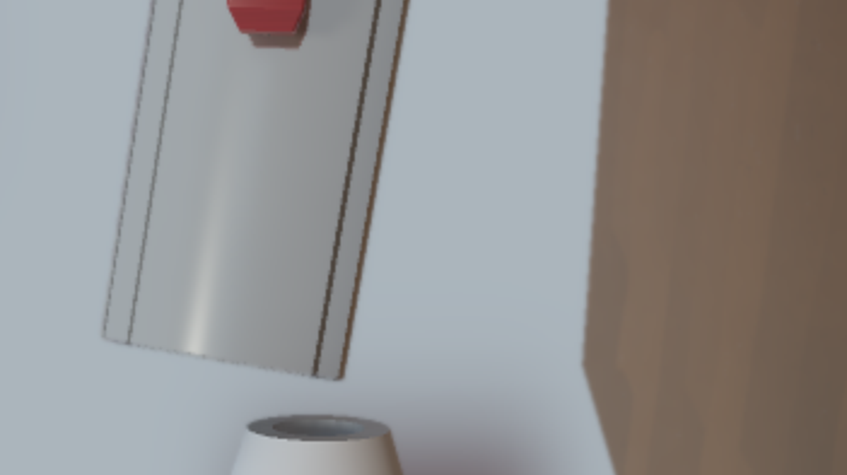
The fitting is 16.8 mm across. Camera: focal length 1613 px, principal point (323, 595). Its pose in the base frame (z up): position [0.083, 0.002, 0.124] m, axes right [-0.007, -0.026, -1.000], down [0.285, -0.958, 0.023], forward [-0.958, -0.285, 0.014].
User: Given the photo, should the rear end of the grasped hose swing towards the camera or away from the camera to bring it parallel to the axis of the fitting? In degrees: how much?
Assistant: towards, 8°
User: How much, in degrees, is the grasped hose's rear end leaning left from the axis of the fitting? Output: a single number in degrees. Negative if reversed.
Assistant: -9
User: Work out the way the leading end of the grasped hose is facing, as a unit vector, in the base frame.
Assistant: [0.14, -0.97, 0.20]
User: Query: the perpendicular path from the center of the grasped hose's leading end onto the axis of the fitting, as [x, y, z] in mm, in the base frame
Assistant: [-1.1, -0.4, -8.7]
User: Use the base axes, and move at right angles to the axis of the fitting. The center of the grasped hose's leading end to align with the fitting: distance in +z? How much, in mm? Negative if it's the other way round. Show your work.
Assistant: Move right ≈ 8.7 mm, along [-0.04, -0.04, -1.00]
Move away from the camera ≈ 0.7 mm, along [-1.00, 0.00, 0.04]
z: 8.7 × -1.0 + 0.7 × 0.04 = -8.7 mm
So: -8.7
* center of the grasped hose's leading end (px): (222, 360)
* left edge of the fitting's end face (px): (246, 426)
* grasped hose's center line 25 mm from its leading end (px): (268, 75)
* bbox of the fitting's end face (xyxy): [246, 414, 389, 441]
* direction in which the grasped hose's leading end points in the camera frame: [-0.17, 0.97, 0.14]
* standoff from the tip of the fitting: 6.1 mm
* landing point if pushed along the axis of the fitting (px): (222, 427)
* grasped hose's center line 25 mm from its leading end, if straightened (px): (221, 66)
